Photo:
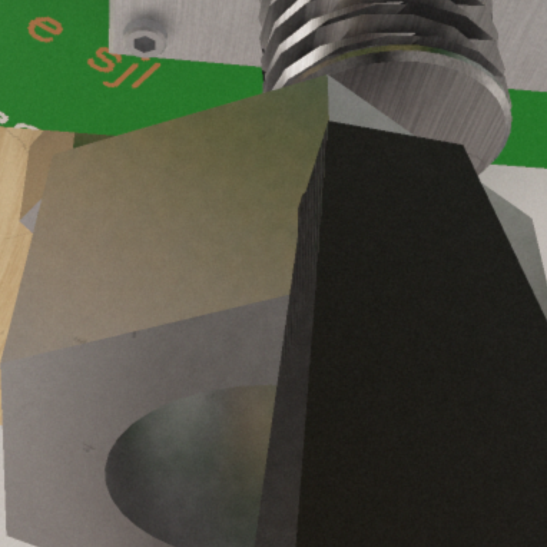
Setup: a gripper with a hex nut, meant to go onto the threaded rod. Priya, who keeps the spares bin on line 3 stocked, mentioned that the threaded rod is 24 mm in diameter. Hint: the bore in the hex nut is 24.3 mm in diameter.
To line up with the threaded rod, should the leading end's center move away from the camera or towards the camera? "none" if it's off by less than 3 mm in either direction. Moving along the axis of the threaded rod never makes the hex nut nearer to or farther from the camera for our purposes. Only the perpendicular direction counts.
none

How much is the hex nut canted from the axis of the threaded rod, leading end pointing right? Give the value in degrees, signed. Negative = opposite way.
1.0

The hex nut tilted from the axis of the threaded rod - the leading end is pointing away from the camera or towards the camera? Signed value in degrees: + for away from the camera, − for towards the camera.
11.3
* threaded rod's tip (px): [388, 141]
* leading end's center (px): [276, 277]
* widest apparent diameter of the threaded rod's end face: 234 px
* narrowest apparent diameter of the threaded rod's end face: 144 px
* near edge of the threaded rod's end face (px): [389, 61]
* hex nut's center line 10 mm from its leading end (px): [274, 370]
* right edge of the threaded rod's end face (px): [505, 133]
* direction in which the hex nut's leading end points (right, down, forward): [0.01, -0.71, 0.71]
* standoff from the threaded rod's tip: 14 mm
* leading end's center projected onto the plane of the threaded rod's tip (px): [272, 151]
